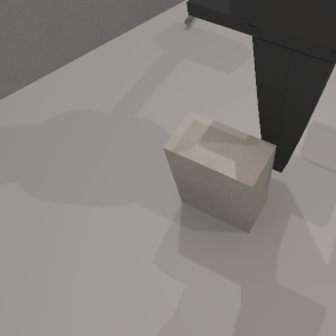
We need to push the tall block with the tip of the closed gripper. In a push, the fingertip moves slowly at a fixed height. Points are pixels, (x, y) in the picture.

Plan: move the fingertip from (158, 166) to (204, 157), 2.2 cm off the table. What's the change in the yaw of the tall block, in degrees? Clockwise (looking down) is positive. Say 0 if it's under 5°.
19
